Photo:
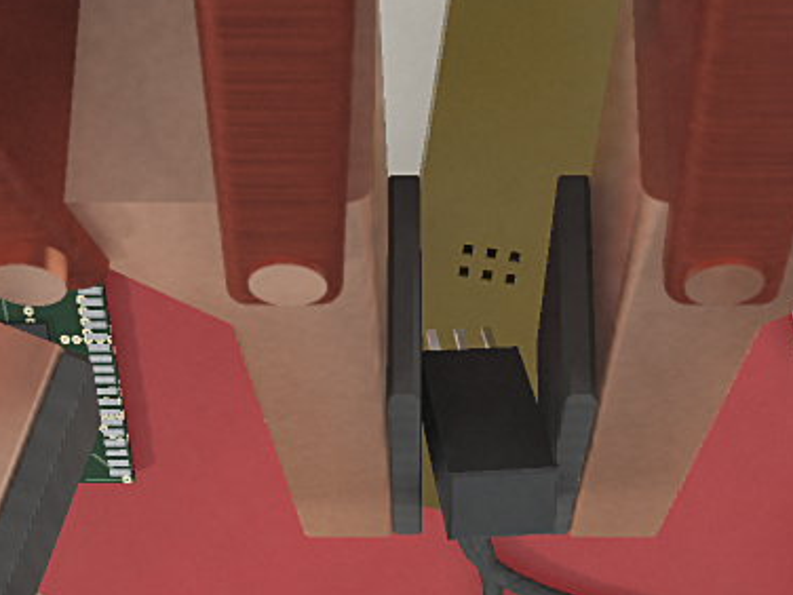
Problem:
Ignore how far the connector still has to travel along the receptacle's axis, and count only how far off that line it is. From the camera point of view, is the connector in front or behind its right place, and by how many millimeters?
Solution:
In front, 4 mm
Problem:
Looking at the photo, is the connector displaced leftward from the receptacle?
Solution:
Yes
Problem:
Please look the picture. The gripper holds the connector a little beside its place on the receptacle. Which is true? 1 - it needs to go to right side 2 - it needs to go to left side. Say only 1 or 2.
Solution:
1
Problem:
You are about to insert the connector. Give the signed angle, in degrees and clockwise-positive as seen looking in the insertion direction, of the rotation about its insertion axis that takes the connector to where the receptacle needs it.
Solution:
+9°
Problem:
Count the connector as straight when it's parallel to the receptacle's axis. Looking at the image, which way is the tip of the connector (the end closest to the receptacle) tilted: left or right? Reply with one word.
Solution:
left
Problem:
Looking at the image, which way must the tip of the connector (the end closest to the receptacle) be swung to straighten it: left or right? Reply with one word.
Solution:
right
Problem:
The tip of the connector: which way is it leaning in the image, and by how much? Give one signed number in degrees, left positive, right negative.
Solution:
8°
